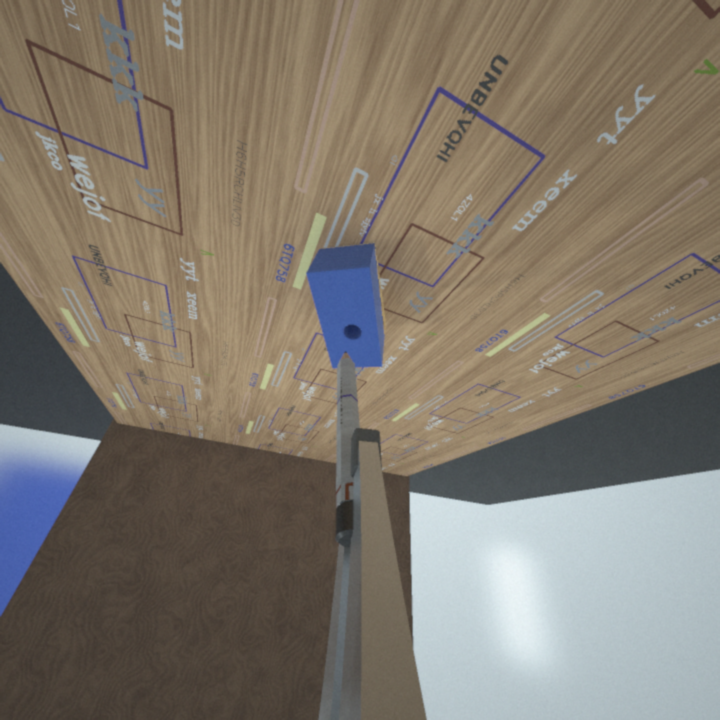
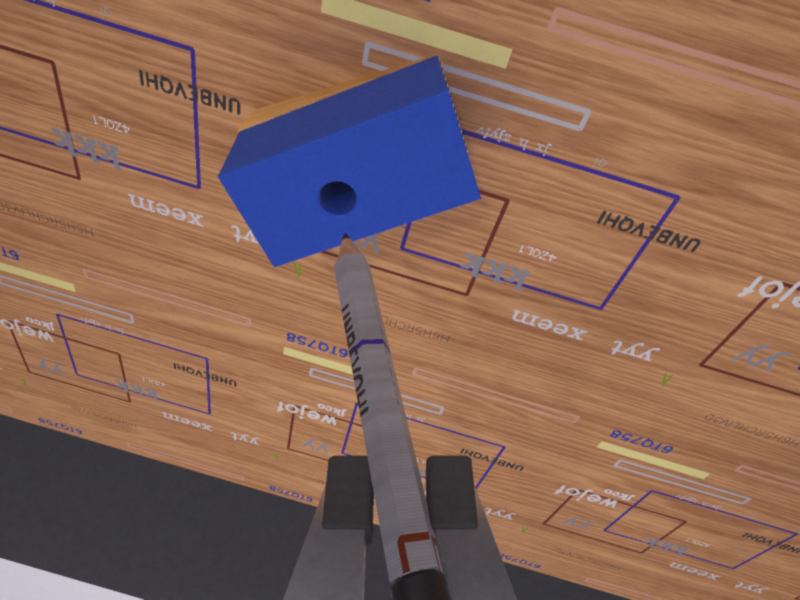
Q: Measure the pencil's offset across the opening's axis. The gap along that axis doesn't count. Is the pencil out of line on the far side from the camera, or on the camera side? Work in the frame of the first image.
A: On the camera side, 3.7 mm.

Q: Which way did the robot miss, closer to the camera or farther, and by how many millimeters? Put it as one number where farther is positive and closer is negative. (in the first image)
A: -3.7 mm

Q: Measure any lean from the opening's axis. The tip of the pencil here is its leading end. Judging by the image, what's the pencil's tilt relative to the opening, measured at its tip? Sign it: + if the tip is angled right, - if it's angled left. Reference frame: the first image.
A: -7.7°

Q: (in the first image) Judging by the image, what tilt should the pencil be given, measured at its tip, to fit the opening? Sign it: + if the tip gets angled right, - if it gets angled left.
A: 7.7°

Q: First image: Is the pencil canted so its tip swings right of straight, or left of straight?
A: Left

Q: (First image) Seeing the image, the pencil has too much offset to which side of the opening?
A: The left

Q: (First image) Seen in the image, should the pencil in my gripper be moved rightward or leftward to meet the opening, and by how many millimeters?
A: Rightward, 1.7 mm

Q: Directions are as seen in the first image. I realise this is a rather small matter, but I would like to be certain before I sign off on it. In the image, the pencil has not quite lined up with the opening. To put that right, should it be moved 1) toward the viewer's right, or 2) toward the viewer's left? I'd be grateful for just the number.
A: 1

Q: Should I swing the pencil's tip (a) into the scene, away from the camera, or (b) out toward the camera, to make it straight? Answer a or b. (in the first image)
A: b
